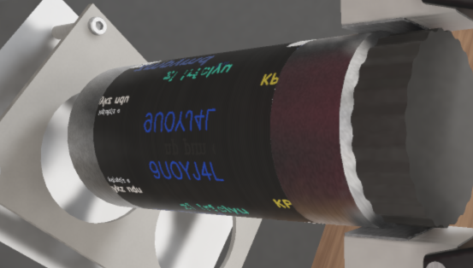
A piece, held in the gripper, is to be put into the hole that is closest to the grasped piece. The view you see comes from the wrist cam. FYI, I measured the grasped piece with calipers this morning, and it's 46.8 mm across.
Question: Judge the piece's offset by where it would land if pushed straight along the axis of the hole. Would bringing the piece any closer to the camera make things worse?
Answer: Yes
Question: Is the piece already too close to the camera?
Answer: Yes
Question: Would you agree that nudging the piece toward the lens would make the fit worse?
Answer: Yes
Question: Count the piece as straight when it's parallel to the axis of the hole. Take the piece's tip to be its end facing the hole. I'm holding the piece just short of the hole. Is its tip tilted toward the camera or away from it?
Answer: Away from the camera.
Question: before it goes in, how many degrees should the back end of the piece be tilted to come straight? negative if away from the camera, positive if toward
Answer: -2.7°
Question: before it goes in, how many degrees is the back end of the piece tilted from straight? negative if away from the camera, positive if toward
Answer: +2.7°
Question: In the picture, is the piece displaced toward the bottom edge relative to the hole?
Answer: No
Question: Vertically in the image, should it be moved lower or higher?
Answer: Lower
